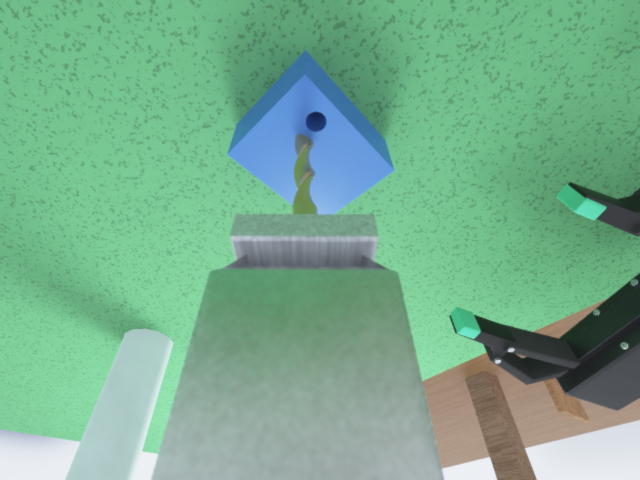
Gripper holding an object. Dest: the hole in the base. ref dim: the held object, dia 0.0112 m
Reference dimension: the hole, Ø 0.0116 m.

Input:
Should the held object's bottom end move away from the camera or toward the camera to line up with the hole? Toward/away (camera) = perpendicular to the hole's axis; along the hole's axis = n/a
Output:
Toward
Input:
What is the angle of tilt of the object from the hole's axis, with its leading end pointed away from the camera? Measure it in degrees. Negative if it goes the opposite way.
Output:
-0.9
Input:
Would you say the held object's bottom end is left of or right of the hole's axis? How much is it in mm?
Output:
Left, 6 mm
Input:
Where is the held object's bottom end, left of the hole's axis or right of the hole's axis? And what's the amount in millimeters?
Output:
Left, 6 mm
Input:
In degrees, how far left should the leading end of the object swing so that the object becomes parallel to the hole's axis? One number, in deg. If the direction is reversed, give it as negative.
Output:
-0.7
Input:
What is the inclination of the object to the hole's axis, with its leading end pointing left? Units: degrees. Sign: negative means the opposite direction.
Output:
+0.7
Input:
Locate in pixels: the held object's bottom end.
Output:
[304, 139]
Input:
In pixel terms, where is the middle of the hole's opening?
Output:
[316, 121]
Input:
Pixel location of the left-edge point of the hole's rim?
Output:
[305, 121]
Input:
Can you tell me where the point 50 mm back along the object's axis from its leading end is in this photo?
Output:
[304, 194]
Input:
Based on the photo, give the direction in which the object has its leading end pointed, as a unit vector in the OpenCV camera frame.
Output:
[-0.02, -0.73, 0.68]
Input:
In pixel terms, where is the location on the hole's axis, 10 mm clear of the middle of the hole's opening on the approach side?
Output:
[316, 130]
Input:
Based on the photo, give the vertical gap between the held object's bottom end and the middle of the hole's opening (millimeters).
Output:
0 mm
